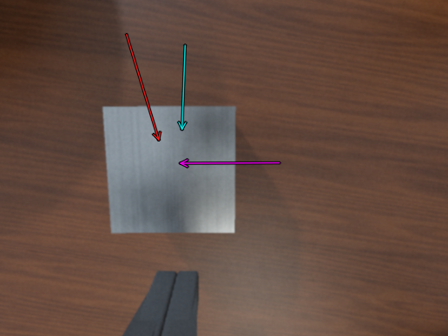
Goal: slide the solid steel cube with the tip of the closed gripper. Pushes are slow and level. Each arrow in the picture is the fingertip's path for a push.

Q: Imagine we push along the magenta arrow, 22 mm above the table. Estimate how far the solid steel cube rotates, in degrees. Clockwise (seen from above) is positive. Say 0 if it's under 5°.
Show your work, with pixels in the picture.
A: The push goes from [279, 162] to [180, 163].
In the picture, it goes mostly left.
The center of mass is at [179, 163].
The push's line passes through the center of mass.
Pushing left, through the center of mass, slides it with almost no turn.
Answer: 0
